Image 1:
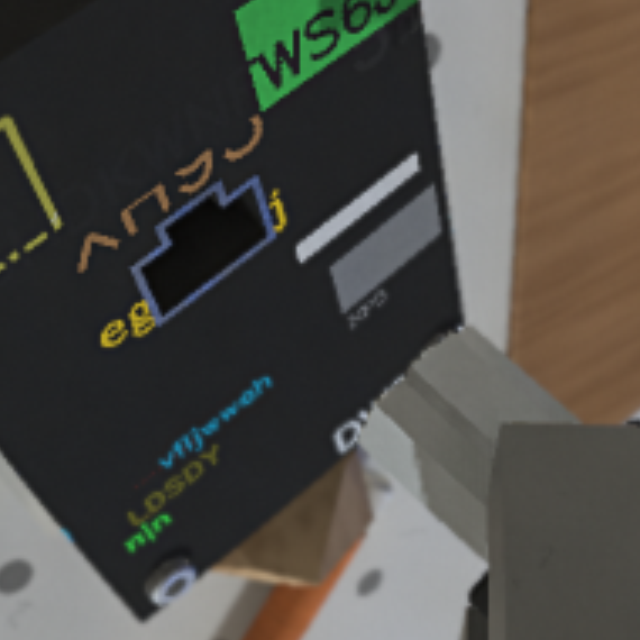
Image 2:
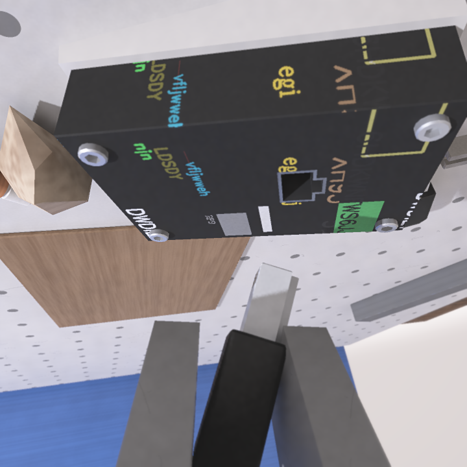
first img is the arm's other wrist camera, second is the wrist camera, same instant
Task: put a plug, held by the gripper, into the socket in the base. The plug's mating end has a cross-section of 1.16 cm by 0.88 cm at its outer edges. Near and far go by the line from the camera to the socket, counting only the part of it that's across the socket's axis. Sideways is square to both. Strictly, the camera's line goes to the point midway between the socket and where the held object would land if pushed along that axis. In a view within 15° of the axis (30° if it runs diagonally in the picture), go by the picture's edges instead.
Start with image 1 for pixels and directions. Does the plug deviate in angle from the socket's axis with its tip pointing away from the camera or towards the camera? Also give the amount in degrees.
Towards, 15 degrees
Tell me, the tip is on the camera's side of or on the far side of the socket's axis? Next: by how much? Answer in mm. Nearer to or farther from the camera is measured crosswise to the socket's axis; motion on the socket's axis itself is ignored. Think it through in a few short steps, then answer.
Image 1: tip at (412, 381), socket at (206, 251)
Image 2: tip at (272, 272), socket at (297, 187)
Let g be the gap along the axis, d the offset away from image 1's camera, and s the offset downward in image 1
s ≈ -3.0 mm
In image 1 it looks 19.2 mm out along the axis: 0.79 g + 0.61 d + 0.01 s = 19.2
In image 2 it looks -6.3 mm across the axis (right is positive): -0.96 d - 0.29 s = -6.3
Solving: g = 18.6 mm, d = 7.5 mm
Answer: Far side, 7.5 mm
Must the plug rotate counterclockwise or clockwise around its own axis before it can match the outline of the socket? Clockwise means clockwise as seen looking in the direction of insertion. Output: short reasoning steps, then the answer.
Across its tip, its midline runs from (363, 421) to (457, 343)
Matched to the socket, that would run from (361, 428) to (461, 335)
So it's rolled about 14° clockwise
Answer: Counterclockwise
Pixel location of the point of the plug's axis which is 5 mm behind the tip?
(457, 422)
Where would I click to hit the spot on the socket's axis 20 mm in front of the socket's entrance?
(366, 393)
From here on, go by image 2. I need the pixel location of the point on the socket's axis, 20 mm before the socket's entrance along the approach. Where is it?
(301, 270)
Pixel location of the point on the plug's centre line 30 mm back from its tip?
(234, 415)
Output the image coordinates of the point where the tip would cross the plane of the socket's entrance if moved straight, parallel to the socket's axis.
(271, 200)
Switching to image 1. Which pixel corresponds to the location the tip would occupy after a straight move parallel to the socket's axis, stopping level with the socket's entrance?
(267, 259)
